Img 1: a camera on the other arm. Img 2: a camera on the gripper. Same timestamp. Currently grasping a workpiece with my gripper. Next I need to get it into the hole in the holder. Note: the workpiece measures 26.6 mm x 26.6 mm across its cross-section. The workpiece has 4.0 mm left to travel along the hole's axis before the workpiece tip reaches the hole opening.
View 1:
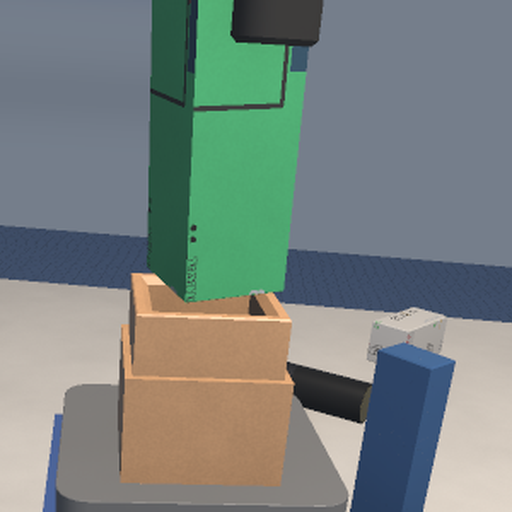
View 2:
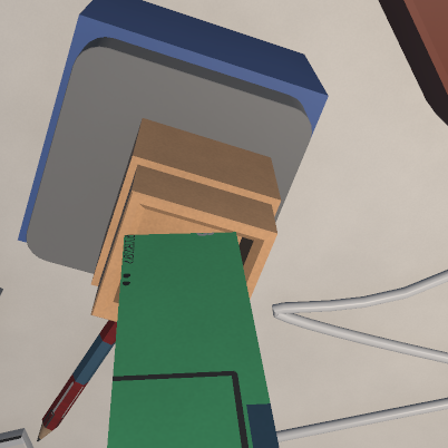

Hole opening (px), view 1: (205, 294)
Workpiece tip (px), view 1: (213, 279)
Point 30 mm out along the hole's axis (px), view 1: (215, 175)
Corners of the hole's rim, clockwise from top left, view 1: (148, 277), (251, 281), (270, 313), (153, 309)
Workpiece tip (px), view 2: (180, 278)
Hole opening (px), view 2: (182, 276)
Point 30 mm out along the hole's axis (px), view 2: (177, 358)
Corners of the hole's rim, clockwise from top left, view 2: (144, 212), (254, 244), (217, 334), (112, 306)
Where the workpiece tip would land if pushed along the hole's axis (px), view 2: (180, 269)
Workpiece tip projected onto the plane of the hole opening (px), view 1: (211, 294)

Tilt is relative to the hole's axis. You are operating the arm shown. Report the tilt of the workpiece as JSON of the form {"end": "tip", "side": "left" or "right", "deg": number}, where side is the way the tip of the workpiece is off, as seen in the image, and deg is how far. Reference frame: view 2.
{"end": "tip", "side": "left", "deg": 4}

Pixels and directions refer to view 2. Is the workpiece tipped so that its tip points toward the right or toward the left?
Its tip points toward the left.

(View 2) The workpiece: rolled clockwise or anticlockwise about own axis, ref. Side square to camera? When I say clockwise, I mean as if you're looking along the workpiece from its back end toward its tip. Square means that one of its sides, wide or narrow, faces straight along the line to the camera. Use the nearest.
Clockwise

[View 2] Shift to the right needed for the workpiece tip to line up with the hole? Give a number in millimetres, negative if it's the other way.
0.4

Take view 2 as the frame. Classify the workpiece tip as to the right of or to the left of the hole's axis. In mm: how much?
0.4 mm left

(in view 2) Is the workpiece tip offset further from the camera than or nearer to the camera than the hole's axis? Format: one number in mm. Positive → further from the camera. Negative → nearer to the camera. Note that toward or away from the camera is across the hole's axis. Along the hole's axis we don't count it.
-1.8

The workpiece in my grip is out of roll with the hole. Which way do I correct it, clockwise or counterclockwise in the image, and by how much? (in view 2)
Clockwise, by 18°.

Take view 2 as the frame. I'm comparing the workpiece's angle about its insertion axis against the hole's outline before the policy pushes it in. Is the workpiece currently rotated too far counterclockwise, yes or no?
Yes.

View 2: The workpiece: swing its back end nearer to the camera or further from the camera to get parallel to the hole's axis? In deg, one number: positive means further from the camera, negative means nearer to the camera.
-3

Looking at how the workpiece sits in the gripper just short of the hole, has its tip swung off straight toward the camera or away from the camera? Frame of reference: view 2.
Its tip has swung 3° toward the camera.
